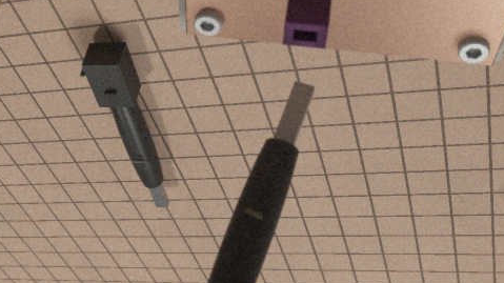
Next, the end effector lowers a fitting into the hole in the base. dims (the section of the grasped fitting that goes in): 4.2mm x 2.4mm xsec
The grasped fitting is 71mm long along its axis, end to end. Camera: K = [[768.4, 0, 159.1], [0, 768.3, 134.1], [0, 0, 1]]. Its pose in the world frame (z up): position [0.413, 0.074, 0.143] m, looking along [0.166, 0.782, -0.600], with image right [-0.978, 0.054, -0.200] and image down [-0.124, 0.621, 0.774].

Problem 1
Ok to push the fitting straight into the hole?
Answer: Not yet. Swing the fitting's back end 12° right and 15° towards the camera, pivoting on its tip. Shift the fitting 1.1 mm left and 7.9 mm towards the camera. Then push it straight in.
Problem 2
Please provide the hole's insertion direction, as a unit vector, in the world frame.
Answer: [0.00, 0.00, -1.00]
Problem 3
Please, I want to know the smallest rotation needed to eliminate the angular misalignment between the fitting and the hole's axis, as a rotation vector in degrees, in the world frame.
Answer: [15, -12, 0]
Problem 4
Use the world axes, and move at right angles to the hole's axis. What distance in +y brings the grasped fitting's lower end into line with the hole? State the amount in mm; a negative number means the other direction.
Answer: -7.9
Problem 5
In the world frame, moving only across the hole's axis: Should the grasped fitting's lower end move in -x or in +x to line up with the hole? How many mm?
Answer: +x, 1.2 mm
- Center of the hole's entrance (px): (305, 35)
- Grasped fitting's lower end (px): (304, 86)
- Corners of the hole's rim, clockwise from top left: (293, 29), (318, 31), (316, 42), (292, 40)
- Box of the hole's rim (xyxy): [292, 29, 318, 42]
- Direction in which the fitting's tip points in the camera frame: [0.38, -0.87, 0.33]
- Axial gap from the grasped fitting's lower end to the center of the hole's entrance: 6.5 mm
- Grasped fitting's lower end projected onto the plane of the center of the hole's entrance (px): (307, 63)
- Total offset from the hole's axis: 8.0 mm
